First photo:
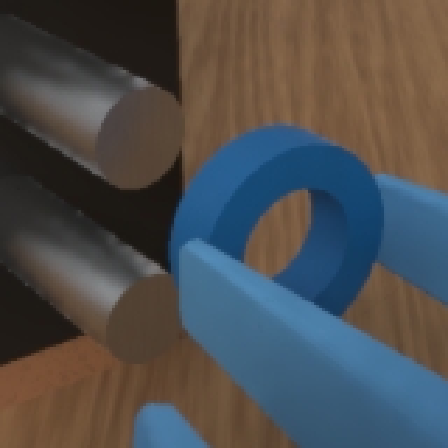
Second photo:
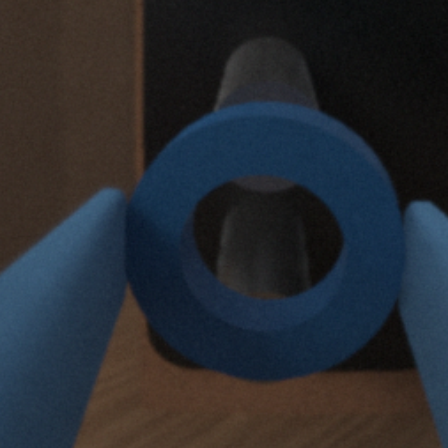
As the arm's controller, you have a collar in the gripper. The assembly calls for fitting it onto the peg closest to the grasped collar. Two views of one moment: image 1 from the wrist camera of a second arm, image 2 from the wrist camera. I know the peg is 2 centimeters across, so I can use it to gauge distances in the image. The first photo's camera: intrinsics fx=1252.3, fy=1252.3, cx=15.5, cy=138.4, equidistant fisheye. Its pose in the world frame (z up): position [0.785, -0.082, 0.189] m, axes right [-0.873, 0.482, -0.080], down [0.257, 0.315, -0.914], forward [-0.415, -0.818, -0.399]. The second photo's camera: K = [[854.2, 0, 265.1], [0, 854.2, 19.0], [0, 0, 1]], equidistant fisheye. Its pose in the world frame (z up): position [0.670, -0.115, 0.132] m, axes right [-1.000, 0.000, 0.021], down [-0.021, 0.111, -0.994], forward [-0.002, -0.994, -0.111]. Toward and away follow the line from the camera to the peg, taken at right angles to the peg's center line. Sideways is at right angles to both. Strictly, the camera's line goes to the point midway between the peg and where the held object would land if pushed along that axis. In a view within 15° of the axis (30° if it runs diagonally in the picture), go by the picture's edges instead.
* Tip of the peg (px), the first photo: [141, 138]
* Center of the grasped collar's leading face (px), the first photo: [260, 227]
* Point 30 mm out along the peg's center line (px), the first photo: [241, 195]
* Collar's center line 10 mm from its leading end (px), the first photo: [295, 249]
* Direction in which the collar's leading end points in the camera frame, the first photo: [-0.40, -0.30, 0.86]
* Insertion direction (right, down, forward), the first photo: [-0.48, -0.31, 0.82]
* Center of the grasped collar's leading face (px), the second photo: [268, 229]
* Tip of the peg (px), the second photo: [267, 137]
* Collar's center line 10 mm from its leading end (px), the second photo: [262, 254]
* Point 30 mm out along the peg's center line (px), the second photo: [267, 190]
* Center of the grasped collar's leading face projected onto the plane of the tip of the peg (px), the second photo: [267, 160]
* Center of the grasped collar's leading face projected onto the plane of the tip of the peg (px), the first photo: [143, 158]
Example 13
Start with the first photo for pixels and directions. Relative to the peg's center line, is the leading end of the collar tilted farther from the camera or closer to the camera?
Farther
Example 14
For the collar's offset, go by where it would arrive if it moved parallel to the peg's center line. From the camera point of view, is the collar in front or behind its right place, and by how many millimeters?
Behind, 2.8 mm
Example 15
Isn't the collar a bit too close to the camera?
No
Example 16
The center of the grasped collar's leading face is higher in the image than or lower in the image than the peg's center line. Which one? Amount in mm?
3.0 mm lower
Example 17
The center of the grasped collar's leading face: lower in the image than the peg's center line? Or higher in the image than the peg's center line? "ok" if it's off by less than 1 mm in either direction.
Lower
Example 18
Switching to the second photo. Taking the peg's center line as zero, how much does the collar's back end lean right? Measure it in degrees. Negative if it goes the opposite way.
-5
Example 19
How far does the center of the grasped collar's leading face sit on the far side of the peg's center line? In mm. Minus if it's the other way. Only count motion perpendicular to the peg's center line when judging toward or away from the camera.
4.1
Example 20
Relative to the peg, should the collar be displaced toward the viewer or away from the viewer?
Toward the viewer
